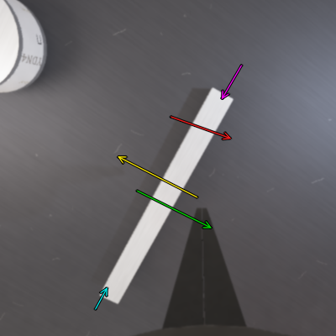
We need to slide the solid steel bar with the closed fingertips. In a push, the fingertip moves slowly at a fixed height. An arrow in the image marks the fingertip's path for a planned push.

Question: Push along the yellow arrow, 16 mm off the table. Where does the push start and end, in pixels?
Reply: From [197, 197] to [118, 156]

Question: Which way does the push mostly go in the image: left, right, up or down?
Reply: left

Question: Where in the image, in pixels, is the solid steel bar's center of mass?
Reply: [163, 199]

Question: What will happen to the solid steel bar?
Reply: It slides, and turns counterclockwise by about 35° (seen from above).
